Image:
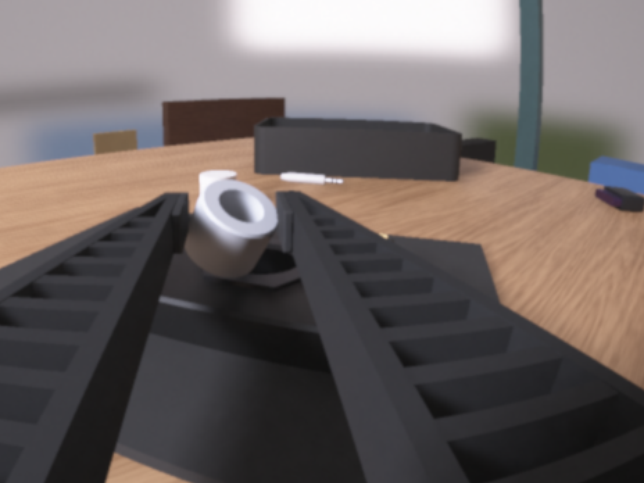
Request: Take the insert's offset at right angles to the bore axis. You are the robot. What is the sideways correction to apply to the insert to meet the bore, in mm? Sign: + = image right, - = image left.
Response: +12.8 mm
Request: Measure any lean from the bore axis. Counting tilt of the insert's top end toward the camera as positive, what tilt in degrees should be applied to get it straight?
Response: -24°
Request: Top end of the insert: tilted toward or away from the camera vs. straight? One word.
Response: toward
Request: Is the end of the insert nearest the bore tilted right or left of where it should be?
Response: left
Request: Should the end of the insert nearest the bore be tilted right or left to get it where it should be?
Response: right
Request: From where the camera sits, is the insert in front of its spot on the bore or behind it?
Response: in front
